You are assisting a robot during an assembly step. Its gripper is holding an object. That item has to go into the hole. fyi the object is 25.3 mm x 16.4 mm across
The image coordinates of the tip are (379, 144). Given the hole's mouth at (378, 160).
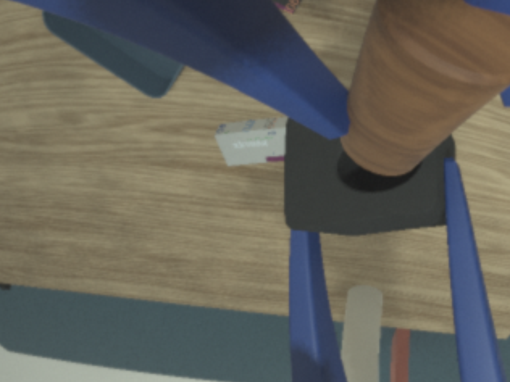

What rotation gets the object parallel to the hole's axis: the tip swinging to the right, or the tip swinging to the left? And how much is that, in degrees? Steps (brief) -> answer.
Tip at (379, 144)
50 mm back along its center line: (416, 82)
If it were straight, that would be at (312, 85)
The difference has a component of 99.4 px to the right
At about 5.05 px/mm, that's 99.4 / 5.05 = 19.7 mm
Its tail end leans asin(19.7 / 50) = 23° that way, so its tip points to the left
So: 23 degrees right
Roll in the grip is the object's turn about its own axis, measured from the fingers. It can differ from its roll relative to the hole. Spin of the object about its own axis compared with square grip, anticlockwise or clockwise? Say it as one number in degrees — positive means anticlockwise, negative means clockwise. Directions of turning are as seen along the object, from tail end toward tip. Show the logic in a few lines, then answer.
Across its tip, its midline runs from (346, 127) to (411, 162)
Square in the fingers, that would run from (340, 147) to (416, 143)
So it's rolled about 31° clockwise
So: -31
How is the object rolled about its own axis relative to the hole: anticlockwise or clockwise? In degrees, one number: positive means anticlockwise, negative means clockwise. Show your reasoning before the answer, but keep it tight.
Across its tip, its midline runs from (346, 127) to (411, 162)
Matched to the hole, that would run from (340, 146) to (416, 143)
So it's rolled about 30° clockwise
So: -30
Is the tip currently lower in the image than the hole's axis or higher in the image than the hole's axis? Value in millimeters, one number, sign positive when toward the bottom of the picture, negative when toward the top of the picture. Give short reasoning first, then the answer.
Tip at (379, 144), hole at (378, 160)
Gap along the axis ≈ 8.7 mm
Pushed straight in, it lands at (386, 151)
Its miss has a component of 8.2 px toward the top of the picture
Scale that way ≈ 3.16 px/mm
Offset = 8.2 / 3.16 = 2.6 mm
So: -2.6
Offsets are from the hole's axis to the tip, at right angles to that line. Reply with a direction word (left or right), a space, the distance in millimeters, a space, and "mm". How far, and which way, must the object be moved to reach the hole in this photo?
left 2.6 mm
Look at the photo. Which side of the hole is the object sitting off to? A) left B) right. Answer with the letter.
B
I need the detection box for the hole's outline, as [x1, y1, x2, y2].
[336, 130, 421, 191]
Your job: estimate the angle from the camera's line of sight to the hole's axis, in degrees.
20
